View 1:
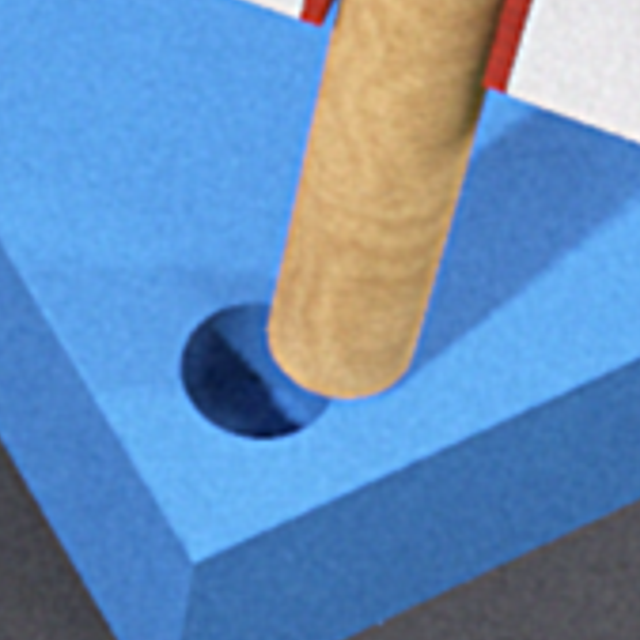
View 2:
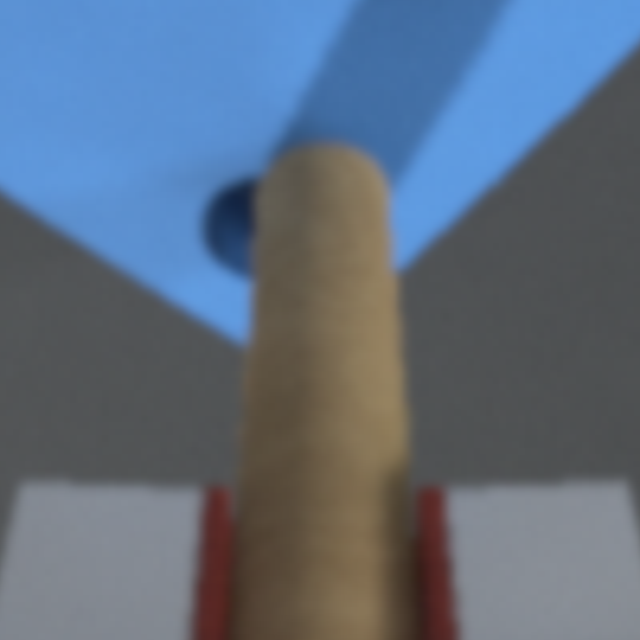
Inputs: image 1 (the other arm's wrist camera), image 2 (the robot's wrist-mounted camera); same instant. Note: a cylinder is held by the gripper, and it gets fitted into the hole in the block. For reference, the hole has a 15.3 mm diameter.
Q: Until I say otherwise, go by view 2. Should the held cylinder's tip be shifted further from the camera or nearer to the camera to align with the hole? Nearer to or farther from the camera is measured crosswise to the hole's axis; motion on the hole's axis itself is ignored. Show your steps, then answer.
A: View 2: leading end at (323, 198), hole at (268, 230)
View 1: leading end at (341, 335), hole at (258, 370)
Let g be the gap along the axis, d the offset away from view 2's camera, and s the offset to the right in view 2
s ≈ 5.9 mm
In view 2 it looks -3.8 mm out along the axis: 0.6 g + 0.8 d - 0.02 s = -3.8
In view 1 it looks 4.8 mm out along the axis: 0.49 g - 0.84 d - 0.21 s = 4.8
Solving: g = 1.9 mm, d = -6.1 mm
Answer: Further

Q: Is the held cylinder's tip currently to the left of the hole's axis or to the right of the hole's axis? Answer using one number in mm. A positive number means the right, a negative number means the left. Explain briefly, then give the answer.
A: Leading end at (323, 198), hole at (268, 230)
Gap along the axis ≈ 1.9 mm
Pushed straight in, it lands at (323, 188)
Its miss has a component of 53.7 px to the right
Scale that way ≈ 9.07 px/mm
Offset = 53.7 / 9.07 = 5.9 mm
Answer: 5.9

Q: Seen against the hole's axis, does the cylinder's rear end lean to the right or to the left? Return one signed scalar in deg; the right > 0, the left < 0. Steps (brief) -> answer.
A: Leading end at (323, 198)
50 mm back along its center line: (324, 529)
If it were straight, that would be at (320, 549)
The difference has a component of 2.6 px to the right
At about 12.49 px/mm, that's 2.6 / 12.49 = 0.2 mm
Its rear end leans asin(0.2 / 50) = 0° that way
Answer: 0

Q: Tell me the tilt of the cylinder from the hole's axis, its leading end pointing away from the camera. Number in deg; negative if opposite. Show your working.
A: Leading end at (323, 198)
50 mm back along its center line: (324, 529)
If it were straight, that would be at (320, 549)
The difference has a component of 19.2 px nearer to the camera
At about 7.9 px/mm, that's 19.2 / 7.9 = 2.4 mm
Its rear end leans asin(2.4 / 50) = 3° that way, so its leading end points further from the camera
Answer: 3
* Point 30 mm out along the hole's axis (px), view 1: (288, 209)
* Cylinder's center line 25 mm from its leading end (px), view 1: (377, 190)
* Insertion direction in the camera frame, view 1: [-0.02, 0.53, 0.85]
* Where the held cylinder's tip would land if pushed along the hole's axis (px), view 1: (339, 345)

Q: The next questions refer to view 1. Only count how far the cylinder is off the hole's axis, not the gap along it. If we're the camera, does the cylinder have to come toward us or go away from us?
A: toward us

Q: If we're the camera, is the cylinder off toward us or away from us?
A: away from us
